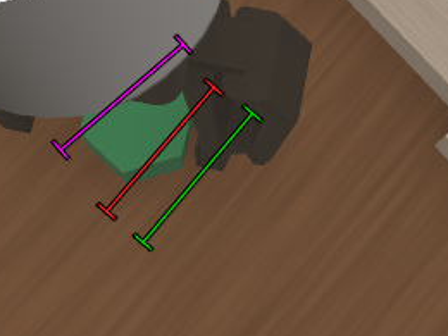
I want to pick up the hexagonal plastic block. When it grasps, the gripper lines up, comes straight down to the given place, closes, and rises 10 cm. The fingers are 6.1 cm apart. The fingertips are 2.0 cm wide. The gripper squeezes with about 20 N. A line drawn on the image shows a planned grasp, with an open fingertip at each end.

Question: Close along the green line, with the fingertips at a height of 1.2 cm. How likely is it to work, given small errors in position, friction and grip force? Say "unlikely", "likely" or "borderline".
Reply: unlikely
